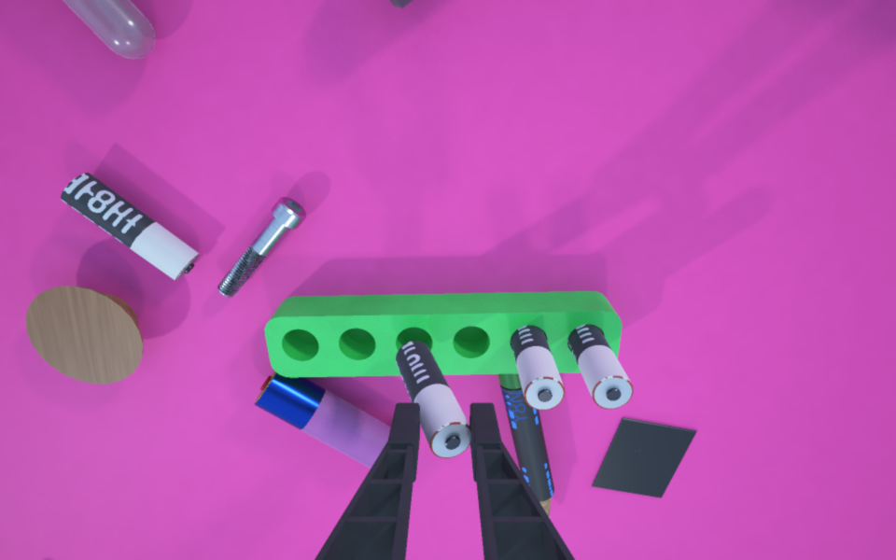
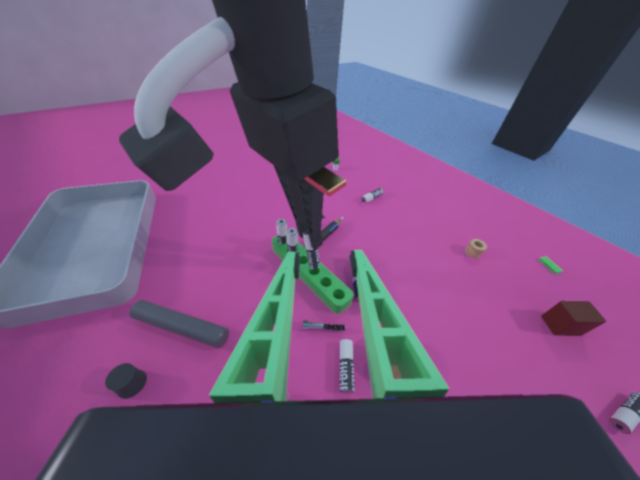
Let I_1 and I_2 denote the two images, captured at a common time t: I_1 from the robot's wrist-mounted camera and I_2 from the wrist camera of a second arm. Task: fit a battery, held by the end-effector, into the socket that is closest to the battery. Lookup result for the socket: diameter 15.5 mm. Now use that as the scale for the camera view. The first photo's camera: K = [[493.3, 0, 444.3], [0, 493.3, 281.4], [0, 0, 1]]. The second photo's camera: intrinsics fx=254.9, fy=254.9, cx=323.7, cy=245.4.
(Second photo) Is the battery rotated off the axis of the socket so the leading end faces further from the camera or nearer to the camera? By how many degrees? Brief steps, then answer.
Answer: Leading end at (314, 266)
20 mm back along its center line: (312, 253)
If it were straight, that would be at (315, 255)
The difference has a component of 2.8 px further from the camera
At about 0.59 px/mm, that's 2.8 / 0.59 = 4.7 mm
Its tail end leans asin(4.7 / 20) = 14° that way, so its leading end points nearer to the camera
Final answer: 14° nearer
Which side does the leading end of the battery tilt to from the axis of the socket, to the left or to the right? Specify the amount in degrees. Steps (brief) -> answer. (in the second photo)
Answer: Leading end at (314, 266)
20 mm back along its center line: (312, 253)
If it were straight, that would be at (315, 255)
The difference has a component of 3.0 px to the left
At about 0.8 px/mm, that's 3.0 / 0.8 = 3.8 mm
Its tail end leans asin(3.8 / 20) = 11° that way, so its leading end points to the right
Final answer: 11° right
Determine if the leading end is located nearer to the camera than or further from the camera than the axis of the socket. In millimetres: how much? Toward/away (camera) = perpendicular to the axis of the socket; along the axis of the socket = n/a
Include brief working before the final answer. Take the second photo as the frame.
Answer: The second photo: leading end at (314, 266), socket at (314, 270)
The first photo: leading end at (412, 356), socket at (414, 343)
Let g be the gap along the axis, d the offset away from the second photo's camera, and s the offset to the right in the second photo
s ≈ 0.4 mm
In the second photo it looks 5.8 mm out along the axis: 0.62 g + 0.78 d = 5.8
In the first photo it looks 0.0 mm across the axis (right is positive): 0.82 d - 0.57 s = 0.0
Solving: g = 9.0 mm, d = 0.3 mm
Final answer: 0.3 mm further
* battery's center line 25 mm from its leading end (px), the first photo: (430, 393)
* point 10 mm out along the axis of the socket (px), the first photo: (412, 356)
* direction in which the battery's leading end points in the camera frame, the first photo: [-0.30, -0.40, 0.87]
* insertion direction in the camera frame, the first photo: [0.00, -0.40, 0.92]
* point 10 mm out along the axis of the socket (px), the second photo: (314, 265)
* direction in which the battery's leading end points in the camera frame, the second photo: [0.12, 0.84, 0.52]
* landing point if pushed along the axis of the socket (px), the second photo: (314, 270)
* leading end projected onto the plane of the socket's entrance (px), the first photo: (414, 344)
